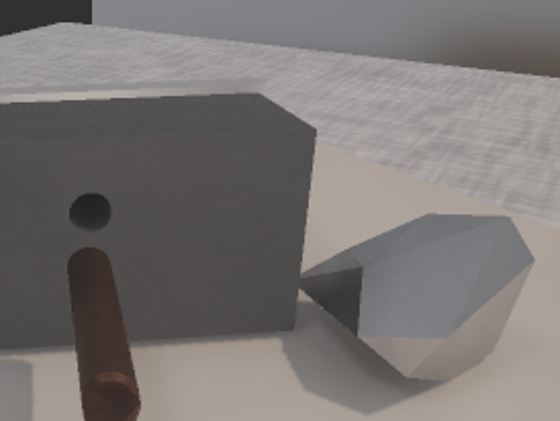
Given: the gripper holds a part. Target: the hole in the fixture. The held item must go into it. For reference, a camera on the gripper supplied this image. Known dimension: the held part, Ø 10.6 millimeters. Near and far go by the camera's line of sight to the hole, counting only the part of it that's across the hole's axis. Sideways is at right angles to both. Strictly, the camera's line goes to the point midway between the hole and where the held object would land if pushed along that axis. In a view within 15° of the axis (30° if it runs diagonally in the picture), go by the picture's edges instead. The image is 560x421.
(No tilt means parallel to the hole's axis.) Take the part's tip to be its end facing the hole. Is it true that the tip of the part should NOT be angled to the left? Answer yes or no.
no
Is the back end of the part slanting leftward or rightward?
It slants leftward.
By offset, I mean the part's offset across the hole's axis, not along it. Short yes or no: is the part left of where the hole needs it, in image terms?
Yes
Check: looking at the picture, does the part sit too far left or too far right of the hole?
Too far left
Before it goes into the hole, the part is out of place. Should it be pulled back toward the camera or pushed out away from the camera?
Pulled back
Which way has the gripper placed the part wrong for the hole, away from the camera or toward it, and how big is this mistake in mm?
Away from the camera, 8.5 mm.
